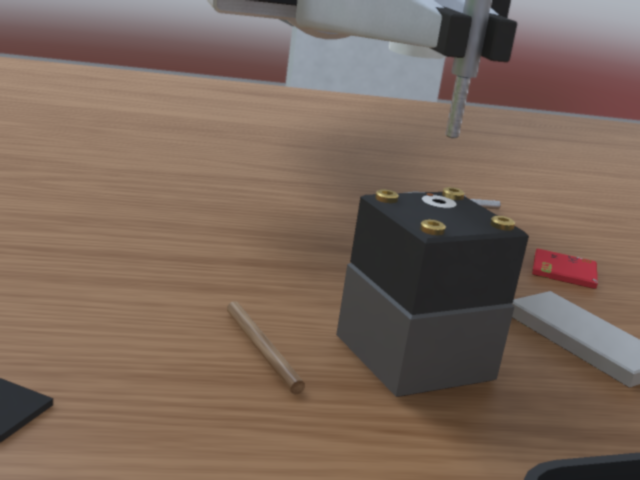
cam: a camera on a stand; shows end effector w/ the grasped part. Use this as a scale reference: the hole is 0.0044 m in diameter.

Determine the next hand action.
It's lined up and straight, so push it straight in.
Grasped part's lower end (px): (451, 137)
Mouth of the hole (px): (439, 201)
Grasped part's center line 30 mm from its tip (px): (472, 30)
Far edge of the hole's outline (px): (439, 199)
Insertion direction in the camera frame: [-0.13, 0.92, 0.37]
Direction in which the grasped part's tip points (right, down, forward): [-0.13, 0.92, 0.37]
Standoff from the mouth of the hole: 19.6 mm
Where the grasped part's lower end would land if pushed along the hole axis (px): (439, 201)
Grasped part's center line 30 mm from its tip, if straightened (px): (472, 30)
